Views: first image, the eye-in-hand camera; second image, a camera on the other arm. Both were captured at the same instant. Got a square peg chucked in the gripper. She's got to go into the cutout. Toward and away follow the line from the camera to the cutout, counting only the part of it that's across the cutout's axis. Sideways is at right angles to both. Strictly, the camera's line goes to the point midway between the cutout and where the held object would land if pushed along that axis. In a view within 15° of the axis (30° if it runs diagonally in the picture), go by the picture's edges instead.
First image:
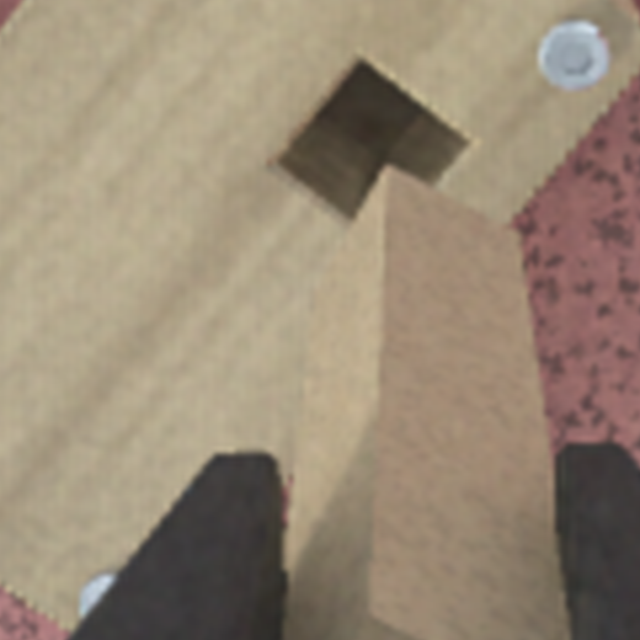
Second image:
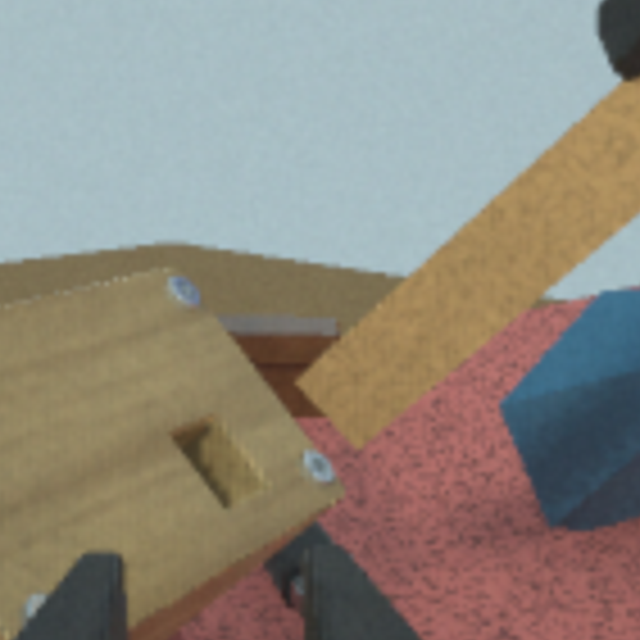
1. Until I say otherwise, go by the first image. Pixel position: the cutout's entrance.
[373, 154]
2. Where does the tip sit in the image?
[417, 261]
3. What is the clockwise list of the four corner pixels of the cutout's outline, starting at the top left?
[361, 58], [471, 144], [383, 248], [274, 165]
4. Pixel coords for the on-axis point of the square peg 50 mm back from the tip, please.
[418, 549]
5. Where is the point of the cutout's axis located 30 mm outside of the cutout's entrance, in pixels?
[374, 265]
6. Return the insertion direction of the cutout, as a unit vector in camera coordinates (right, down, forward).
[-0.02, -0.32, 0.95]
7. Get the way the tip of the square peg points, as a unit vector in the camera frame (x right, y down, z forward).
[0.00, -0.33, 0.94]
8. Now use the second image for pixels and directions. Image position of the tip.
[341, 399]
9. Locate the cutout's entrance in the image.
[221, 459]
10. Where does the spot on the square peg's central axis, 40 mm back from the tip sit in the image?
[581, 188]
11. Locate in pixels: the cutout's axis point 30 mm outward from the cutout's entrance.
[375, 323]
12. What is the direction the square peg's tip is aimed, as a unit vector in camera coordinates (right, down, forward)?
[-0.61, 0.56, 0.56]
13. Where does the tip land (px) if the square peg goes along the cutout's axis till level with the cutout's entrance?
[240, 486]
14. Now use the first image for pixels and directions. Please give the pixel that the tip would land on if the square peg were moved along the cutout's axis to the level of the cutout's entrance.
[412, 188]
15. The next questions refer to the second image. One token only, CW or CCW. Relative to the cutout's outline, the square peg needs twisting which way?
CW
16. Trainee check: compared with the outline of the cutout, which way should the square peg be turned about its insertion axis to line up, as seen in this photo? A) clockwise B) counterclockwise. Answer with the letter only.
A
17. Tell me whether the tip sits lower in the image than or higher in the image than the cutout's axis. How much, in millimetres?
Lower, 4.4 mm
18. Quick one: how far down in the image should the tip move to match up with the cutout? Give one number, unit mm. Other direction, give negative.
-4.4
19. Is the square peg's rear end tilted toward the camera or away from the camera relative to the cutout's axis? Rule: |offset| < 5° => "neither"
neither
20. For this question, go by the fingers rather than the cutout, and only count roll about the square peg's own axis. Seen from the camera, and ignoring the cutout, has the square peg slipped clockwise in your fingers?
Yes
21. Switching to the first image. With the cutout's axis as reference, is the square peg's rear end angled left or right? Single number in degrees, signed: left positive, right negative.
1.1
